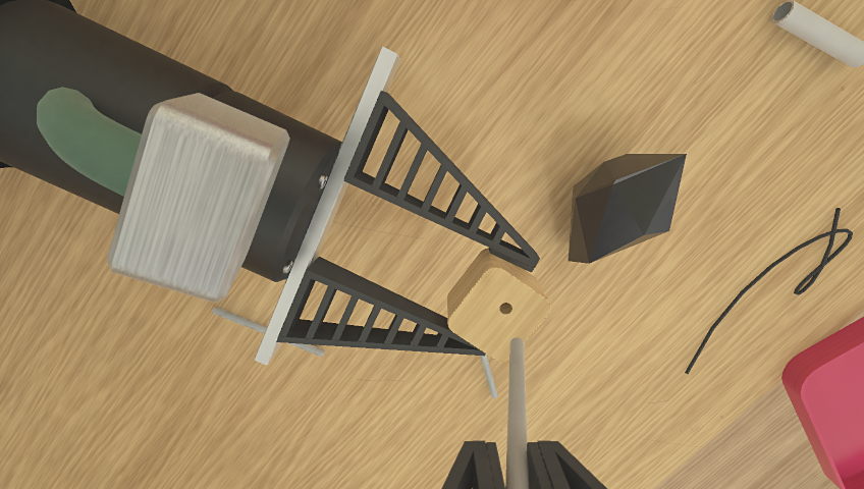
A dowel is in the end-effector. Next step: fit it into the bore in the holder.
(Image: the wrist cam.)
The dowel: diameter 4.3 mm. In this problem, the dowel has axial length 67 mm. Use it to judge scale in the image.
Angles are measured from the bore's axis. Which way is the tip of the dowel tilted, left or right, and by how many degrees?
Right, 8 degrees

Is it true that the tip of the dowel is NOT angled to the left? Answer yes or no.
yes

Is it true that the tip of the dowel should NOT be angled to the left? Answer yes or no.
no

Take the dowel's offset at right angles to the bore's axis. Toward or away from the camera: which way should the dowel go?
Toward the camera

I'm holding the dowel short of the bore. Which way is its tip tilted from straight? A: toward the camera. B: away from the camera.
B

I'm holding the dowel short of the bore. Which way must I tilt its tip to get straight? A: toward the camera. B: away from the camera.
A
